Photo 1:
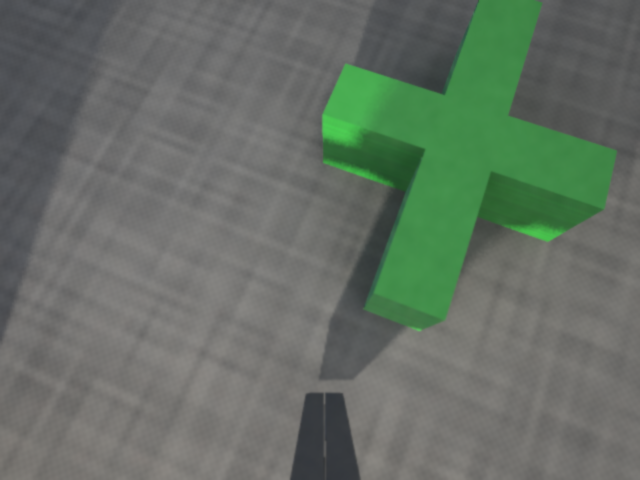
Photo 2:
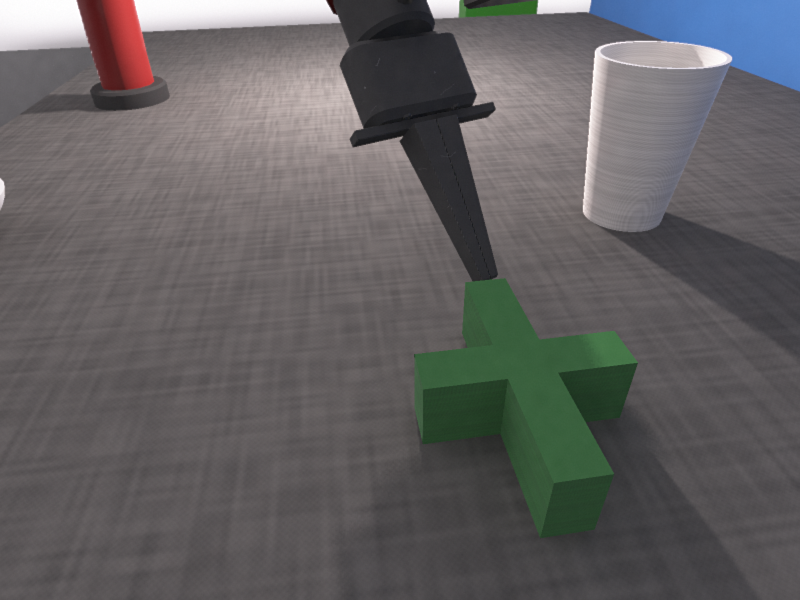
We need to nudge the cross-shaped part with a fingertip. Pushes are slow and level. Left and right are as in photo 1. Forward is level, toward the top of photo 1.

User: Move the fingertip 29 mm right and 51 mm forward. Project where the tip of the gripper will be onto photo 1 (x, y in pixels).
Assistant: (404, 249)

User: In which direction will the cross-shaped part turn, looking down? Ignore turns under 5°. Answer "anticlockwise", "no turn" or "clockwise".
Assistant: no turn
